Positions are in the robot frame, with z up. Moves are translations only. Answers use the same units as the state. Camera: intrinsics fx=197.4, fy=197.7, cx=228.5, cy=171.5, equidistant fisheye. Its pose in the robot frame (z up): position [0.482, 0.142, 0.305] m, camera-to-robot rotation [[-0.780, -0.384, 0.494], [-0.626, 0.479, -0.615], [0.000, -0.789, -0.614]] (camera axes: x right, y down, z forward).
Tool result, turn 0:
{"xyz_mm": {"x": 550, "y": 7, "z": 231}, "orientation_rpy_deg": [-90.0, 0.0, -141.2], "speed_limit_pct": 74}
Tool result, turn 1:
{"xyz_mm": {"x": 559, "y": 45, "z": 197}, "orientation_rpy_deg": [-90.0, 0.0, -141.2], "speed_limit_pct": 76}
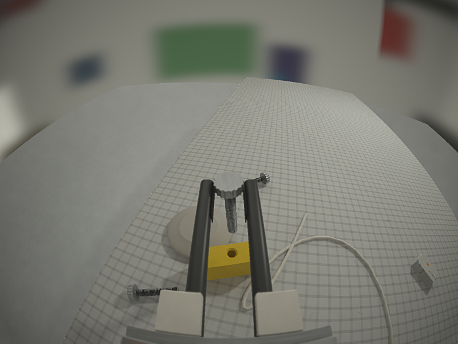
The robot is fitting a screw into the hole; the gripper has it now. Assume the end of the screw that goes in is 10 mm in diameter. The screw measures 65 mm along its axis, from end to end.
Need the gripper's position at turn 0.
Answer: {"x": 550, "y": 7, "z": 231}
